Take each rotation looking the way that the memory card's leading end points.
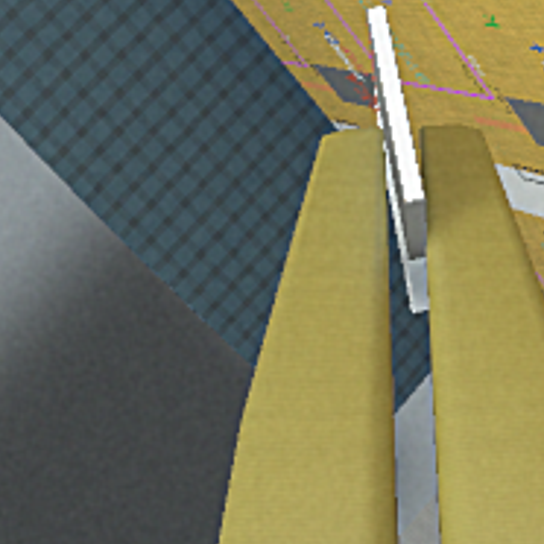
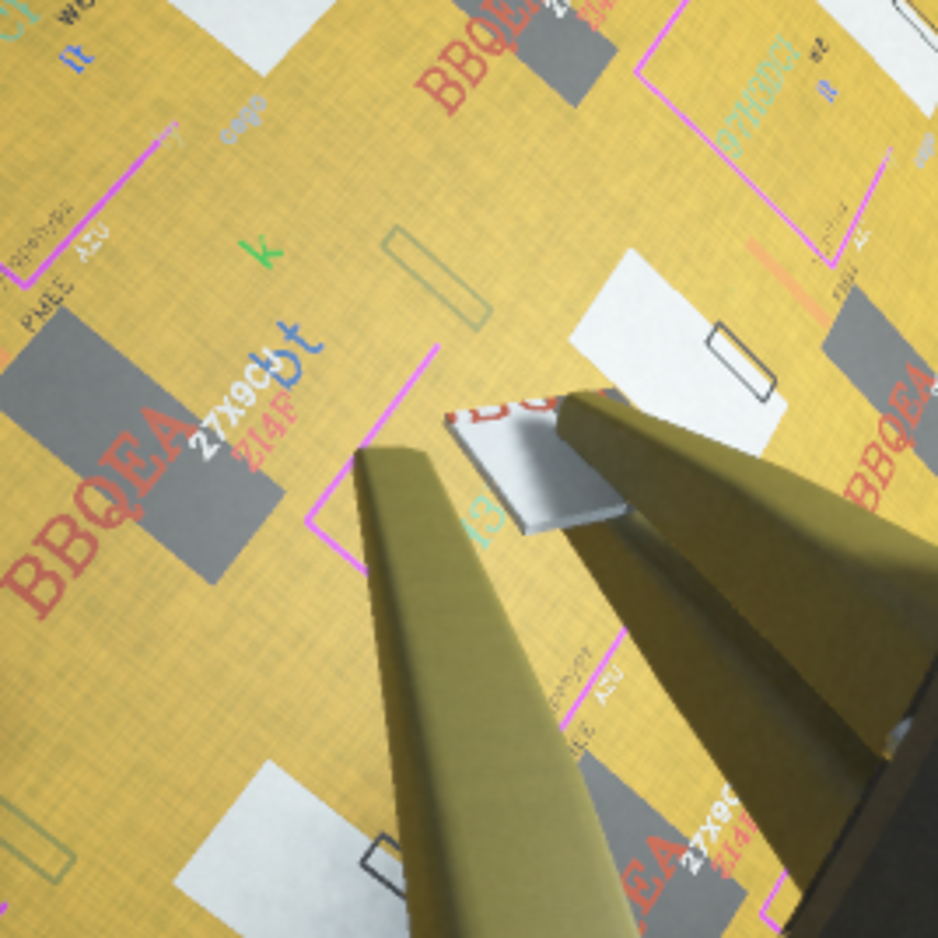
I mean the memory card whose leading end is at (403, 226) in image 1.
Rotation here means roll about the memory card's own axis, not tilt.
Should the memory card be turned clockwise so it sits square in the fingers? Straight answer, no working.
Yes
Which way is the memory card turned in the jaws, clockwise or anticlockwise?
Anticlockwise
